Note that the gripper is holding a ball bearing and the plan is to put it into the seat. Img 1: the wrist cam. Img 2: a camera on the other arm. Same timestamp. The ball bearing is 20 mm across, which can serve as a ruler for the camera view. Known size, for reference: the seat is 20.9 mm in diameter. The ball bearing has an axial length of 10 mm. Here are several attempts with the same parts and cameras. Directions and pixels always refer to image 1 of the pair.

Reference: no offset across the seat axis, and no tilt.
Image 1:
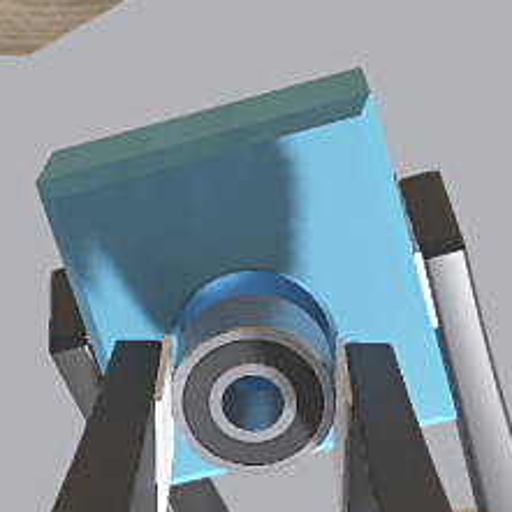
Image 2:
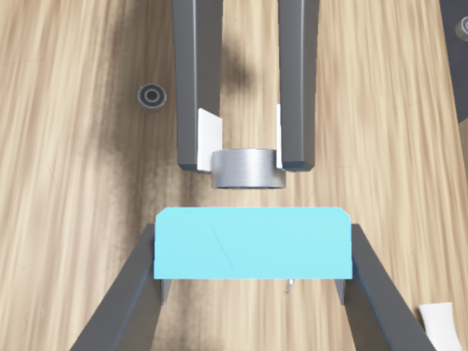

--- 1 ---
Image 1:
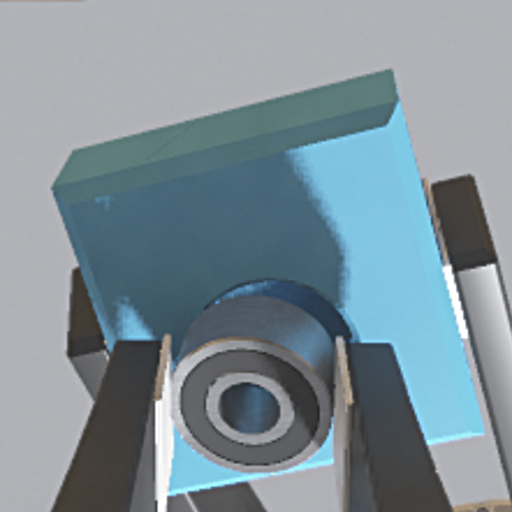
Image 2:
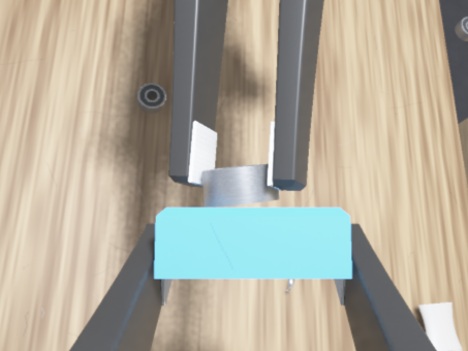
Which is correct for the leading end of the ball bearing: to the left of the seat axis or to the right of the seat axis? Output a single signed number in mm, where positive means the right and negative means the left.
-1.8

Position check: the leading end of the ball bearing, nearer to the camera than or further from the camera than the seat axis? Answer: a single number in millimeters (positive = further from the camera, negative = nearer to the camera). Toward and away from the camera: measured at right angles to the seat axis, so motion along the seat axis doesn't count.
0.2

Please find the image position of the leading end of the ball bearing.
[259, 362]

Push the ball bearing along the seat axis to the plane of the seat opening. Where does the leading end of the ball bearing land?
[259, 357]

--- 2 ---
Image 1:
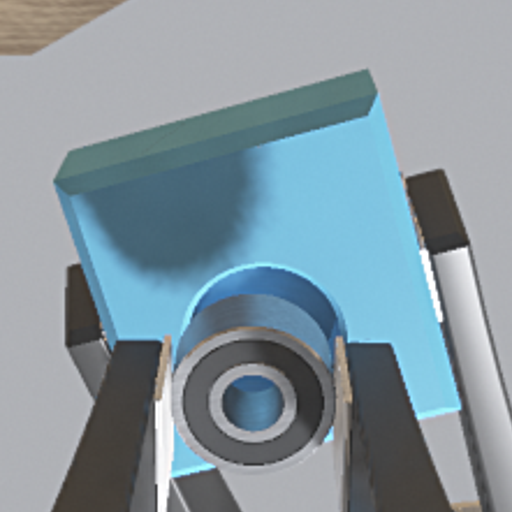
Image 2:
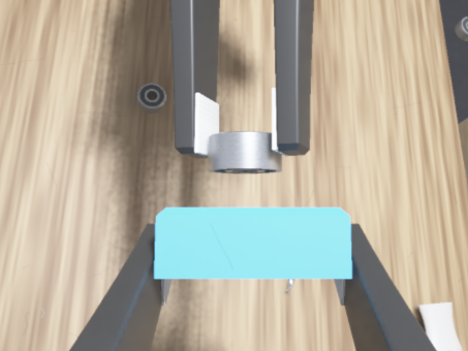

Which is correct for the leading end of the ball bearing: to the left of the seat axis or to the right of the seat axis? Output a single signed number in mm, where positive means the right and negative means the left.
-1.5

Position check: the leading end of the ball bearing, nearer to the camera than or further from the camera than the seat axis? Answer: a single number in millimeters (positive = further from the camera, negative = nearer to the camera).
-1.3

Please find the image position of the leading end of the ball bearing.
[253, 365]

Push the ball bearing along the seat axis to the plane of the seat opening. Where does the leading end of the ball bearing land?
[253, 331]

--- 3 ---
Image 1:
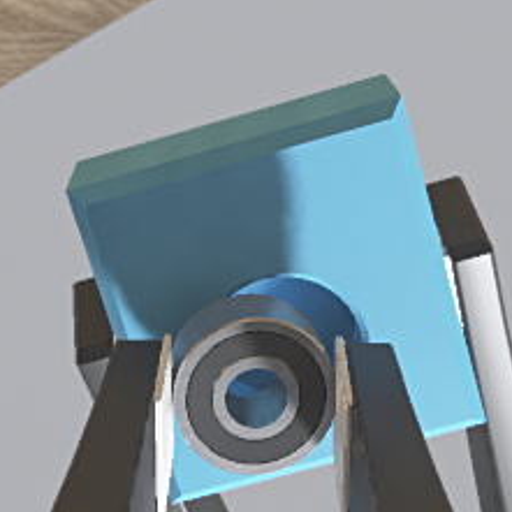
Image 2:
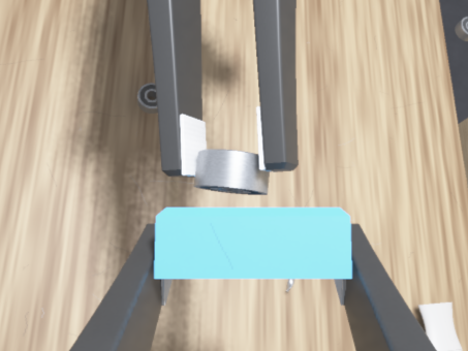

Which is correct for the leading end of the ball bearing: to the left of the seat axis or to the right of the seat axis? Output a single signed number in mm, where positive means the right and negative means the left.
-5.1

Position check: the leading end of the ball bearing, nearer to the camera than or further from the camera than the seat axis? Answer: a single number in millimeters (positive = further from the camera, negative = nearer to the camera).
-0.6

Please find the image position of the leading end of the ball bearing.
[246, 368]

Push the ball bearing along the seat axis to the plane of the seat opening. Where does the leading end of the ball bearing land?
[245, 353]
